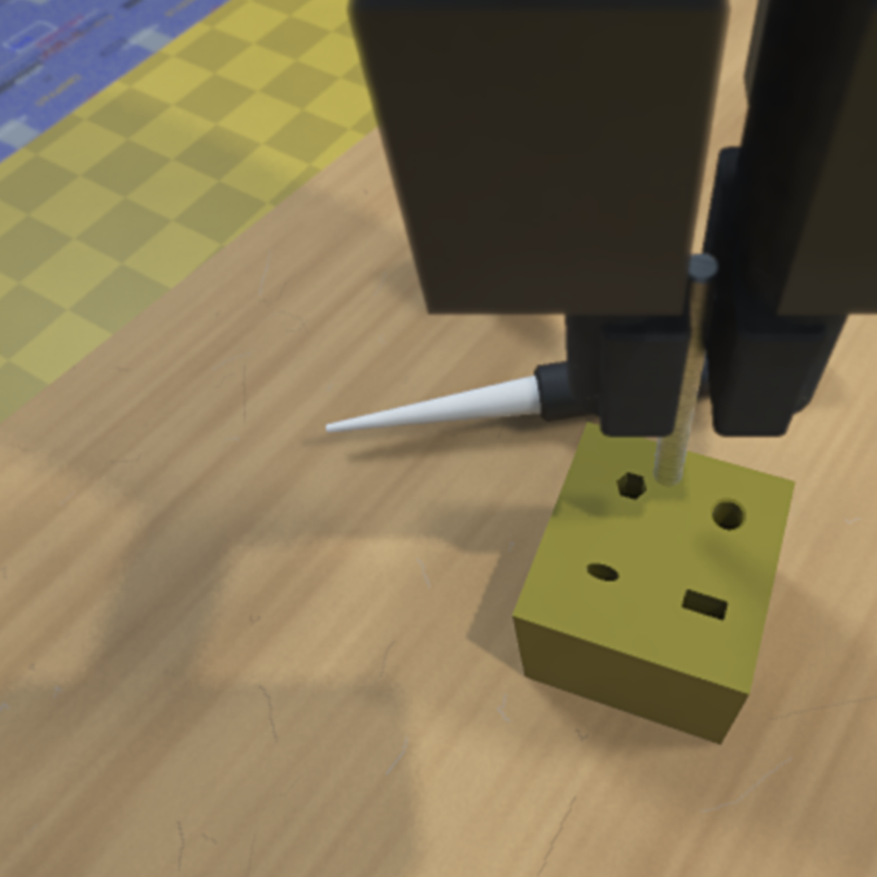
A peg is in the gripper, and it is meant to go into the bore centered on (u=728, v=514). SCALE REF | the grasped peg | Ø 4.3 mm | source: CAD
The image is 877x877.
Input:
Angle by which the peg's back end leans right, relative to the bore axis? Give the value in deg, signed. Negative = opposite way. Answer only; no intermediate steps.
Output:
0

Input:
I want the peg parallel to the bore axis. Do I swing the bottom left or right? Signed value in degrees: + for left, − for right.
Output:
0

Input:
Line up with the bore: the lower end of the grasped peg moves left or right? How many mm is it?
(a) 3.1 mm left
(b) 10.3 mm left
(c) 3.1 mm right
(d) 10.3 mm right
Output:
d

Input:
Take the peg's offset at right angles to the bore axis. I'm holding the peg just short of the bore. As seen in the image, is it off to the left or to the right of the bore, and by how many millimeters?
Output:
To the left, 10.3 mm

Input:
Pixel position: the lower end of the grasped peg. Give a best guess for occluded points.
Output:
(667, 475)

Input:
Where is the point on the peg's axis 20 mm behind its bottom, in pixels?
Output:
(679, 401)

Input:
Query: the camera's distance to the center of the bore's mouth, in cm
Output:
14.1 cm

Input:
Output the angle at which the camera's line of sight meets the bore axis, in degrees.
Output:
27

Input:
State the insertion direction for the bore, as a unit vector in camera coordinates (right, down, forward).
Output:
[0.00, 0.58, 0.81]

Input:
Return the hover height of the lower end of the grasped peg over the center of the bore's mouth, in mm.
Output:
10.6

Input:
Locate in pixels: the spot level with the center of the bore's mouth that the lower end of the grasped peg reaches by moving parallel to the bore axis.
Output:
(662, 506)

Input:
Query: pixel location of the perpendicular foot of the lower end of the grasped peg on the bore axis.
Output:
(737, 483)

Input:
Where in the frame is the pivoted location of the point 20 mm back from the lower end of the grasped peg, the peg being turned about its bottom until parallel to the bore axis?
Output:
(679, 401)

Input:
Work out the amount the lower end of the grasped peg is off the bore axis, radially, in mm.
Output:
10.4
